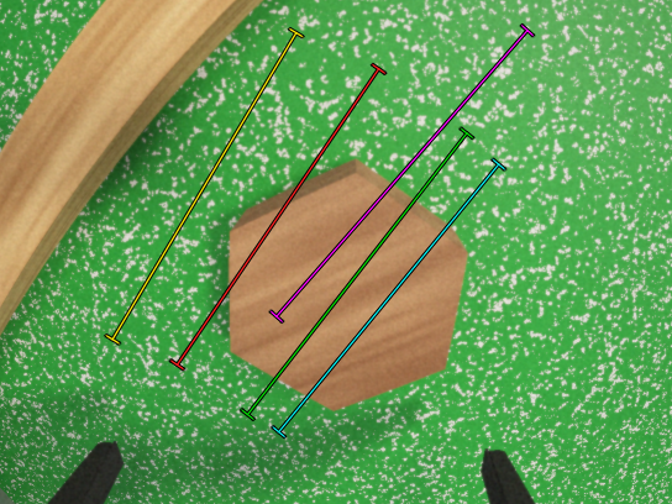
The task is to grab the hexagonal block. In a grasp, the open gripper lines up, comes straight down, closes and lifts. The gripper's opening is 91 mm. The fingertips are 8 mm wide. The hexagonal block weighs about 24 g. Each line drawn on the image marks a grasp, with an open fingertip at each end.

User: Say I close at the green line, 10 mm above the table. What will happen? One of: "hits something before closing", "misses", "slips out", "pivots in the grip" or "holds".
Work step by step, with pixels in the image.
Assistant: Open fingertips: [247, 414] and [466, 133]
Way in: clear.
The fingers overlap it by 8 mm from their tips.
Width at the pads: 50 mm
Once gripped, the pads press on it head-on.
Weight: about 24 g
Center of mass: [344, 288], 1 mm horizontally from the middle of where it's gripped
The pads can hold that.
Answer: holds
